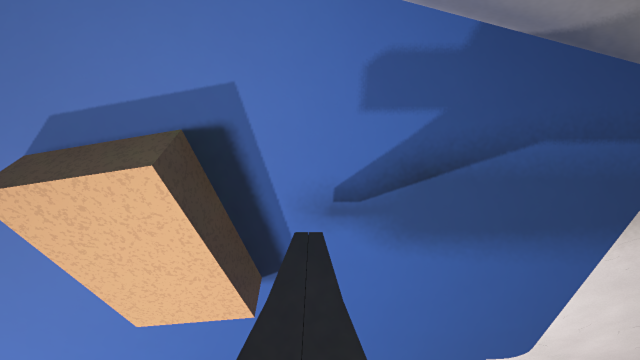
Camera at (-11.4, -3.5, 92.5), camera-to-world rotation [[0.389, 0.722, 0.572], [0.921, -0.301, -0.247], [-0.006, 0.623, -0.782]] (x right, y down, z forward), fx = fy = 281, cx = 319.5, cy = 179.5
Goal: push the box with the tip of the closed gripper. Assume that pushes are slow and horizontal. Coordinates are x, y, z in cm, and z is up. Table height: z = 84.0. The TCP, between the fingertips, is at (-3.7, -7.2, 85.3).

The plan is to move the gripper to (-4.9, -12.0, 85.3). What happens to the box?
It slides along with almost no turn.

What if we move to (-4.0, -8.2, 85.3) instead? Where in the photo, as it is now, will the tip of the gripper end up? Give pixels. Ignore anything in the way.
(282, 239)

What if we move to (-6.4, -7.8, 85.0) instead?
(263, 186)
